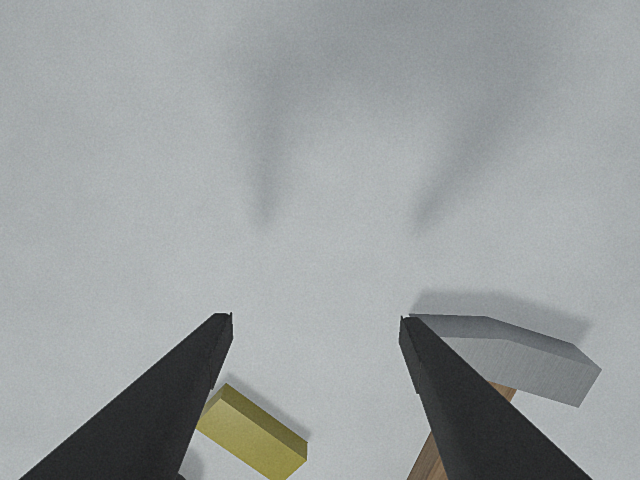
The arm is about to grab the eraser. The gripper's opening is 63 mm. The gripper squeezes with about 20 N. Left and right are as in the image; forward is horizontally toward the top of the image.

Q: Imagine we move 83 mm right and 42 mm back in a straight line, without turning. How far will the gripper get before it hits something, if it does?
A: All the way
